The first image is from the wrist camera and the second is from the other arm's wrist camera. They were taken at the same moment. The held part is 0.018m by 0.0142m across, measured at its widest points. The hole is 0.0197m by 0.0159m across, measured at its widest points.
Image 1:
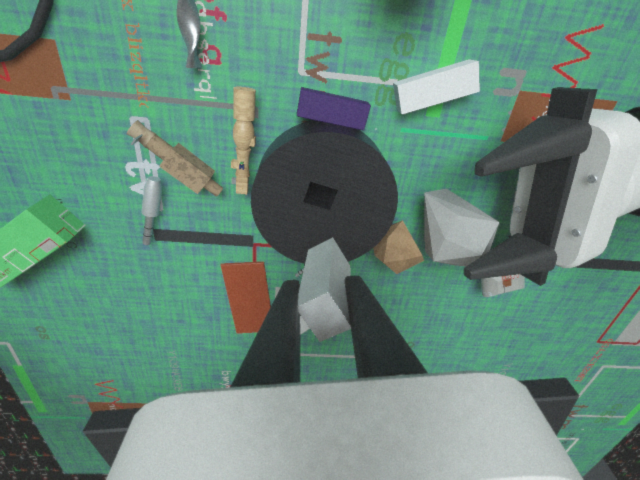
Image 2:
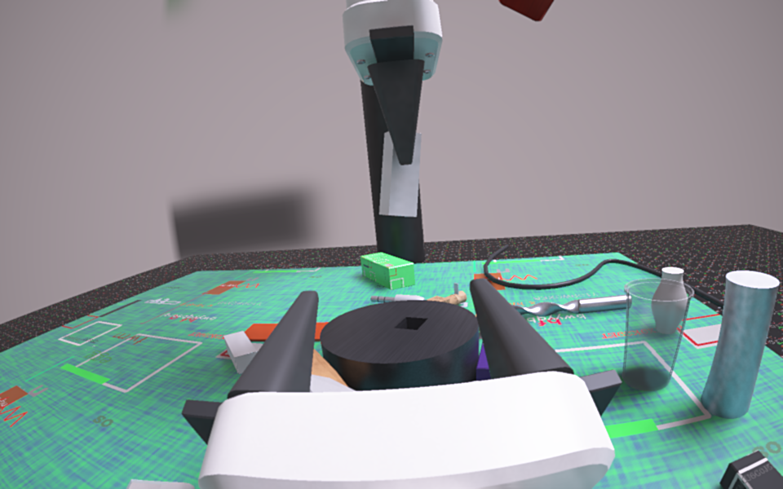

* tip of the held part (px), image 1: (329, 257)
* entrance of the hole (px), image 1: (320, 196)
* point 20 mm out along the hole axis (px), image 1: (321, 209)
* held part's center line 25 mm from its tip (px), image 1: (327, 283)
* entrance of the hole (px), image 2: (411, 323)
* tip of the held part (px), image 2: (397, 215)
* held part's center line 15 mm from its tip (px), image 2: (399, 190)
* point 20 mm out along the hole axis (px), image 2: (408, 293)
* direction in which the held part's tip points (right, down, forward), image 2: [-0.06, 0.99, 0.08]
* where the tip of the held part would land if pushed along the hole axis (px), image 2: (407, 324)
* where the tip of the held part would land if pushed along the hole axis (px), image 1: (323, 199)
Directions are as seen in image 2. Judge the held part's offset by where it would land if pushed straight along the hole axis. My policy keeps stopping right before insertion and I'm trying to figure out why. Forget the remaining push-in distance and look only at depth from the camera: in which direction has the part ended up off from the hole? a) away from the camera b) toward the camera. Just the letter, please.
b
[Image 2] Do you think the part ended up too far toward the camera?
Yes
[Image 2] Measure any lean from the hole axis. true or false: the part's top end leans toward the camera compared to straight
false
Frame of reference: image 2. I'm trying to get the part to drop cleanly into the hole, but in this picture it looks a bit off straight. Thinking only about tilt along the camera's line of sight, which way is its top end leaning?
Away from the camera
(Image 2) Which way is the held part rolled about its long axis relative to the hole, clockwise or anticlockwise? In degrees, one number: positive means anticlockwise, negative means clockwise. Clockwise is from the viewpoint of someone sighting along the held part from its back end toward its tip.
-40
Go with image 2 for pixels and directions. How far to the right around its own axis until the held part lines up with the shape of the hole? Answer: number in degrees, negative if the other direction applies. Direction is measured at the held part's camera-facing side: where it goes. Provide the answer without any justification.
40
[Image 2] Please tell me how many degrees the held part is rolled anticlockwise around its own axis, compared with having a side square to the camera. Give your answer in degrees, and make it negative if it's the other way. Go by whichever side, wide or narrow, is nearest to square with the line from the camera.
25
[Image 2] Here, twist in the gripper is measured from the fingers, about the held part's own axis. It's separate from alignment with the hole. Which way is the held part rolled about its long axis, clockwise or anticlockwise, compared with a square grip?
anticlockwise
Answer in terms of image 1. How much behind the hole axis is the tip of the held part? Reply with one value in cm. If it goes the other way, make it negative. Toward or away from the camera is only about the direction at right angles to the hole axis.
0.26
